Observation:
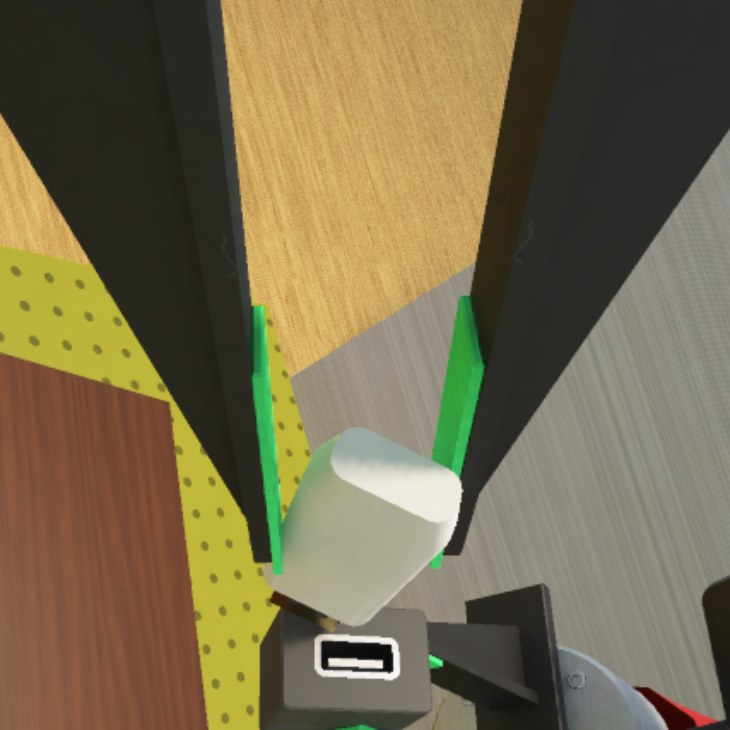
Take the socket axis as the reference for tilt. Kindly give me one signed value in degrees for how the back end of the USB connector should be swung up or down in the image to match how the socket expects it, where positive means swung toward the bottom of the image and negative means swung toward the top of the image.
-4°
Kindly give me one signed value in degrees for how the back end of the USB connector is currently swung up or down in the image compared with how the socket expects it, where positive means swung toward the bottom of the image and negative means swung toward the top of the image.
+4°
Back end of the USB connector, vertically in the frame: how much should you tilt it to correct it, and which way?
4°, up
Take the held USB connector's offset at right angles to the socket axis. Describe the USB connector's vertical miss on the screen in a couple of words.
Too far up
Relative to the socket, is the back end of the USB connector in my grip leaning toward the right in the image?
No
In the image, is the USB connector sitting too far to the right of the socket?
No
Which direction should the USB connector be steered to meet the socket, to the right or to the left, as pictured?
It should be steered to the right.
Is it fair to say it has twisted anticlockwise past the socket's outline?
No
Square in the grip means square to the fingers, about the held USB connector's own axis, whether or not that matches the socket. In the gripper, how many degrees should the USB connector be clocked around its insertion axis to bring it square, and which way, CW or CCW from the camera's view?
25° CCW
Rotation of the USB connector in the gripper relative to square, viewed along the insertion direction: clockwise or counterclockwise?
Clockwise
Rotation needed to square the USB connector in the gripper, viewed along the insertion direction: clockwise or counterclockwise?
Counterclockwise
